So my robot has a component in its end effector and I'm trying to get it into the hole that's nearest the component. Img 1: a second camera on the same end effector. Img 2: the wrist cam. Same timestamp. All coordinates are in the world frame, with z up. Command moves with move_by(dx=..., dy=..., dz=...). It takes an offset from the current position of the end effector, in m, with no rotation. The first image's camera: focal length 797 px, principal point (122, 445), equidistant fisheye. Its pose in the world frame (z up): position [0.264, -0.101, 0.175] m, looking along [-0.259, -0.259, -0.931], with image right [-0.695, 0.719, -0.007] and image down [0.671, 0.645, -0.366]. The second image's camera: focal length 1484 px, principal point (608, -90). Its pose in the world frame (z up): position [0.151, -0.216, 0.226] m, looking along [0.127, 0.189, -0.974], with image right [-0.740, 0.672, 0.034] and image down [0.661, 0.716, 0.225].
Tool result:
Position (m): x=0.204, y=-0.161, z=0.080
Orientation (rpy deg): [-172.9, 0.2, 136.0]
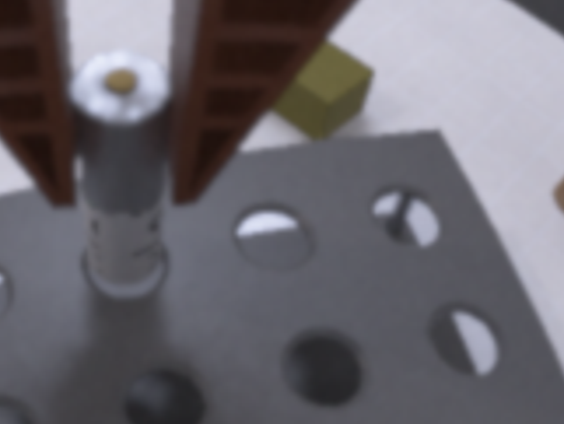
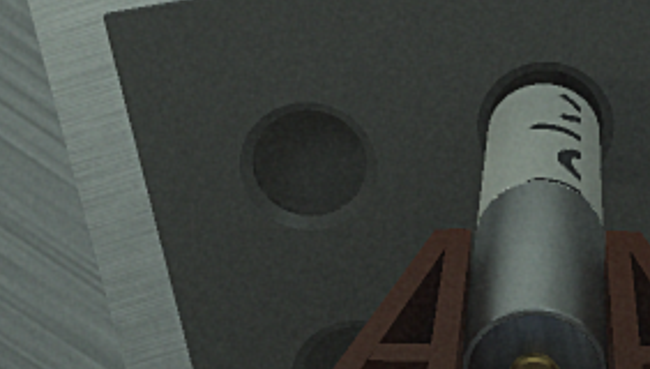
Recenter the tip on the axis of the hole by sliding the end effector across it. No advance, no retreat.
move_by(dx=0.000, dy=0.000, dz=0.000)

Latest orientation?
[-172.9, 0.2, 136.0]

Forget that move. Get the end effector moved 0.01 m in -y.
move_by(dx=0.000, dy=-0.010, dz=0.000)
